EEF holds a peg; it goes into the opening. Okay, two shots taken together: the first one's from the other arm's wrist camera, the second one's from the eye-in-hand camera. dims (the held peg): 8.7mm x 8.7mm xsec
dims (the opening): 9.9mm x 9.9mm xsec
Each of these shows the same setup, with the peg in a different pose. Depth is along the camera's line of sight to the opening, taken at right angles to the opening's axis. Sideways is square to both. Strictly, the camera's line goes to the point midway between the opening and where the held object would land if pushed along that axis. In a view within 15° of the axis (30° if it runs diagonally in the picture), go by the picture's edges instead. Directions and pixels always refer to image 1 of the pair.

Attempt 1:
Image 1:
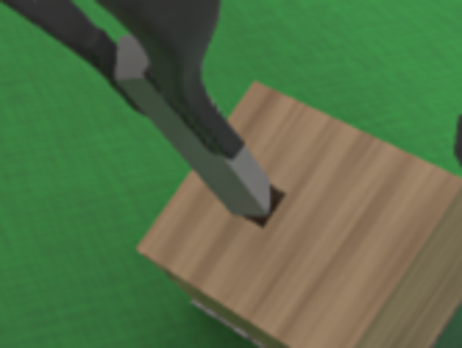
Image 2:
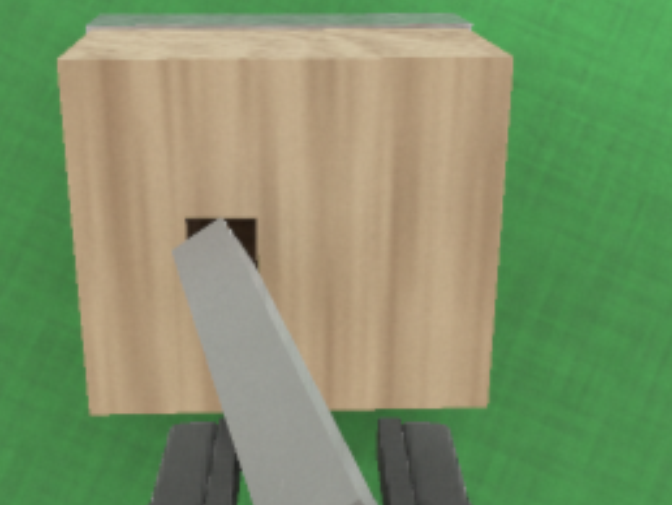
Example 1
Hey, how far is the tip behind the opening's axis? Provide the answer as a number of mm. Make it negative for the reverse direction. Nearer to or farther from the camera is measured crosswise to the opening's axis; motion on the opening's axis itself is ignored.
1.2
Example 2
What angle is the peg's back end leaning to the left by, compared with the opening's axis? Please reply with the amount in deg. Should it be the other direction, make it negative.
-1
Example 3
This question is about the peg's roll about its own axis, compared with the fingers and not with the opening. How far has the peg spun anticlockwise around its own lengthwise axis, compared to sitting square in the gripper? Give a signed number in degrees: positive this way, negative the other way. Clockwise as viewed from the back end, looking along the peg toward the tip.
31
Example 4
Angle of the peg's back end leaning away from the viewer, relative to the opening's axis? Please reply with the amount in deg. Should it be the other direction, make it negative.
-9
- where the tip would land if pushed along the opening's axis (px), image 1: (253, 200)

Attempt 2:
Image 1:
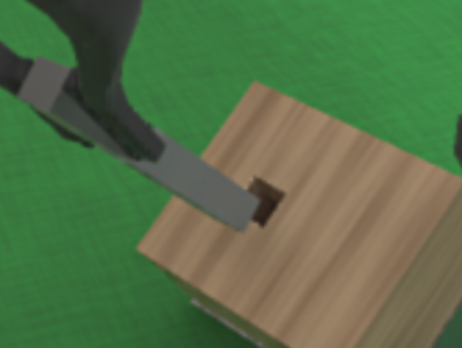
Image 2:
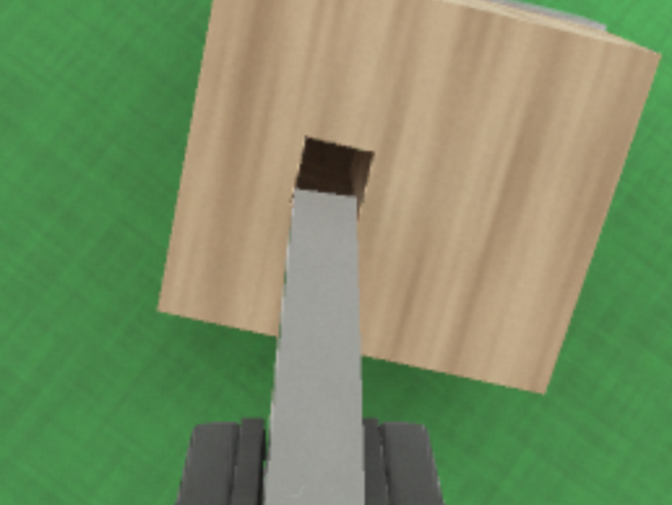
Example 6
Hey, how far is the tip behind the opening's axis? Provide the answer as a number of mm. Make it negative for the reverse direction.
-1.1
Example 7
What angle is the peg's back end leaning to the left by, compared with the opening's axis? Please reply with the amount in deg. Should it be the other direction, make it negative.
8
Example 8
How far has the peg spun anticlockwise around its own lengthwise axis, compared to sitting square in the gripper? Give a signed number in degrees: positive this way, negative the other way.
-8
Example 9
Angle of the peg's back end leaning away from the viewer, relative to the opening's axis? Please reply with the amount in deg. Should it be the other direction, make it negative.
-3
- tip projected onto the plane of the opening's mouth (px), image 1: (245, 218)

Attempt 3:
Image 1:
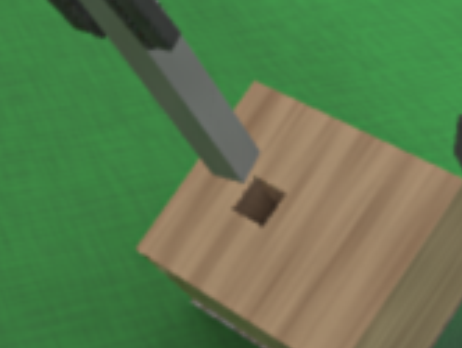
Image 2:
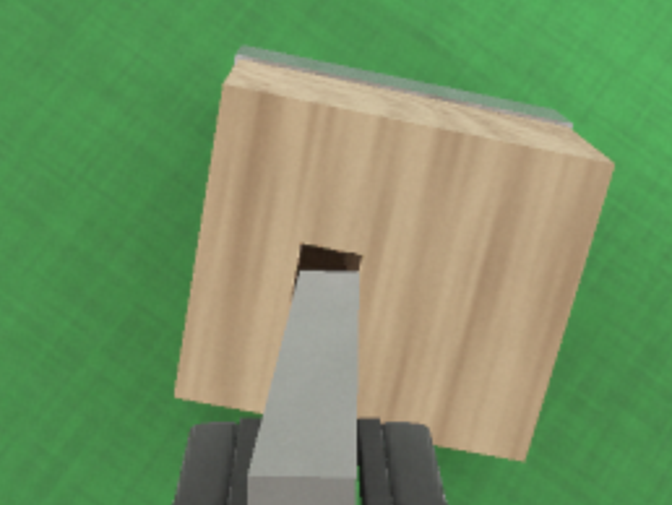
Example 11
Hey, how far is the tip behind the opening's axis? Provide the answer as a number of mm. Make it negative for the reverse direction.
0.5
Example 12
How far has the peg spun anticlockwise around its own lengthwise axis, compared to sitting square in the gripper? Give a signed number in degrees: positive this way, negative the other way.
0
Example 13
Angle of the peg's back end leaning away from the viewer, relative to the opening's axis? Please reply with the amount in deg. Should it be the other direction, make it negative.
4
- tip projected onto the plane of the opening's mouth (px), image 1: (263, 195)
